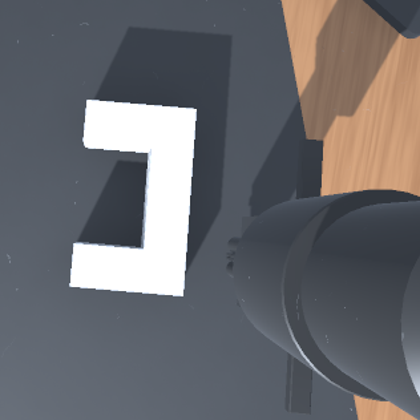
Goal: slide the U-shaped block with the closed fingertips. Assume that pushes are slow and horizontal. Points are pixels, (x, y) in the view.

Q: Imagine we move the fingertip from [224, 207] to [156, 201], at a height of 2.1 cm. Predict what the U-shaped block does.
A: It slides along with almost no turn.
